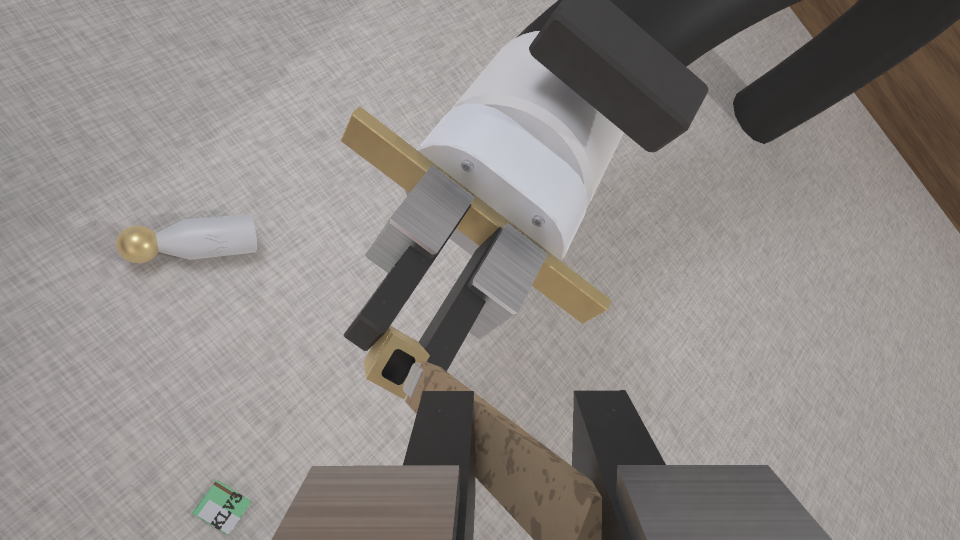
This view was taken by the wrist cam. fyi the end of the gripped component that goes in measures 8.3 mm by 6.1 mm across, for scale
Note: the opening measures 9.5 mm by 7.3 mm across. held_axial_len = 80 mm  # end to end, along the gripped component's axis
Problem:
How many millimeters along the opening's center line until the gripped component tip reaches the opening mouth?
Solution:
Can't tell exactly when looking along the axis: roughly 10 to 29 mm. A side view would help.
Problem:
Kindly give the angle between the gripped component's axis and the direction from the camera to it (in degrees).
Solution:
26°
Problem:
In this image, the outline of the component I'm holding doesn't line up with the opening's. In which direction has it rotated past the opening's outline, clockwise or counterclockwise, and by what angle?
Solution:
Counterclockwise, 8°.
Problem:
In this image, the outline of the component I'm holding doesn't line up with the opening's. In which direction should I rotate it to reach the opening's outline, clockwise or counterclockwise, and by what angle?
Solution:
Clockwise, 8°.
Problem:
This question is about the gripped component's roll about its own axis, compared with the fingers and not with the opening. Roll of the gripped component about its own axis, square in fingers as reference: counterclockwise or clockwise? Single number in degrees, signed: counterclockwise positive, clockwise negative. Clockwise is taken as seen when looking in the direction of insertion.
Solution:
-26
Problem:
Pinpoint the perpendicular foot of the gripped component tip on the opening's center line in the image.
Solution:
(403, 377)
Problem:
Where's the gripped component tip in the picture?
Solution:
(415, 377)
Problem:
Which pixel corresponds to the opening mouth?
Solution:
(398, 367)
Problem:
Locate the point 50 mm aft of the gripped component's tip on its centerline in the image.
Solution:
(499, 452)
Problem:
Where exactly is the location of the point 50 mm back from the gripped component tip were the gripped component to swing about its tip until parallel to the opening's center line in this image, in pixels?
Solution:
(447, 431)
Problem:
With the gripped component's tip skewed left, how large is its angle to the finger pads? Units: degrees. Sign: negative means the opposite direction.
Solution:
26
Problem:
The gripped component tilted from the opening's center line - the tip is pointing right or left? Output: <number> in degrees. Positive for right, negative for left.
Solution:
-12
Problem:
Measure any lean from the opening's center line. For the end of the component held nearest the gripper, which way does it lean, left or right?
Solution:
right
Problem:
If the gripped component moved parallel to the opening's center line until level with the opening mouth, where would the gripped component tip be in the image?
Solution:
(409, 367)
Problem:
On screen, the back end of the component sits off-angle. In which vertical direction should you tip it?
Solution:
Up
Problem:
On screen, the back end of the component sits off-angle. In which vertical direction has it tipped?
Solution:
Down
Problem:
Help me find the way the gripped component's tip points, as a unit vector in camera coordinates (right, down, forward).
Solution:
[-0.42, -0.12, 0.90]
